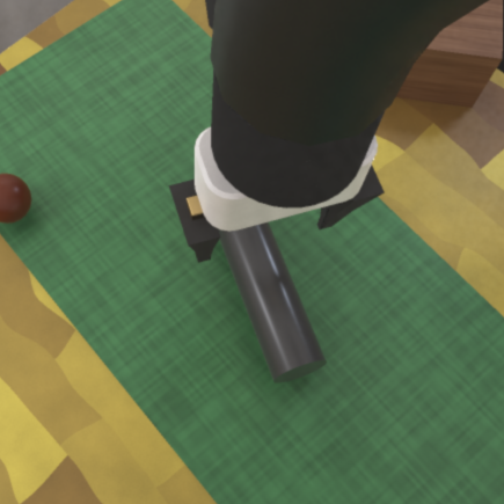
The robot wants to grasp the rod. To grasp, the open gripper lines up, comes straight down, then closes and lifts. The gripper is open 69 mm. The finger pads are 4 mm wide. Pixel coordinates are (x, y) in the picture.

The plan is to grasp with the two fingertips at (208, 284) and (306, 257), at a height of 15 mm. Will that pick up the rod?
Yes.
